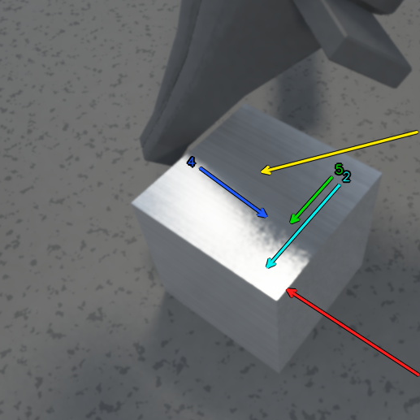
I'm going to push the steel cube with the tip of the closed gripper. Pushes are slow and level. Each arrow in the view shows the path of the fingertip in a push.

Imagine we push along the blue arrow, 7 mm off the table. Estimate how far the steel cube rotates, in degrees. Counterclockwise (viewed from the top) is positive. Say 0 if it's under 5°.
-31
